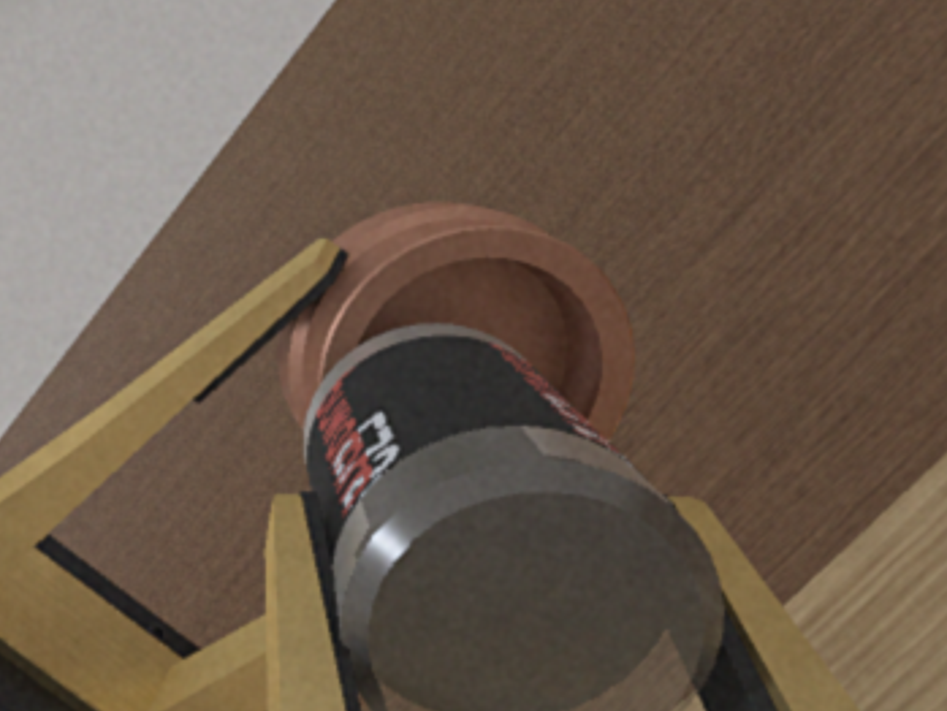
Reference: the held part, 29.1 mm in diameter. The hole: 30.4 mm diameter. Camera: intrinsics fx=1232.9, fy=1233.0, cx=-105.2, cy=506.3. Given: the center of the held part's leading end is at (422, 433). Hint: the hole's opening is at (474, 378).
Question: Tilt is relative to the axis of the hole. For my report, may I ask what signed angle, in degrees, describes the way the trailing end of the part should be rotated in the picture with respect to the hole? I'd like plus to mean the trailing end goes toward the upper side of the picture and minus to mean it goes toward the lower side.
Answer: +3°
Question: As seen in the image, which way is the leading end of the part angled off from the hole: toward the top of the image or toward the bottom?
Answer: top
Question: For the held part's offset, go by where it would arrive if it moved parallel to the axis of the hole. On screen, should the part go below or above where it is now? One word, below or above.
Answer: above
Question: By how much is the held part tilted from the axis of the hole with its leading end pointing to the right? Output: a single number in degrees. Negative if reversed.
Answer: +6
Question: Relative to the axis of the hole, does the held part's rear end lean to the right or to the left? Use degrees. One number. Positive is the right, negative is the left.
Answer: -6
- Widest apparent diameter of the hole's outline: 259 px
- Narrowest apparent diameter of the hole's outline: 227 px
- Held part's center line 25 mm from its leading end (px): (455, 496)
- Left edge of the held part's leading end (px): (319, 427)
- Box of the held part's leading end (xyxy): [319, 336, 529, 525]
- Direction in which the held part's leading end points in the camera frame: [0.25, -0.33, 0.91]
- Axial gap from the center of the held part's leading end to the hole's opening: 2.7 mm
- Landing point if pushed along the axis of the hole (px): (416, 428)
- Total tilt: 7°
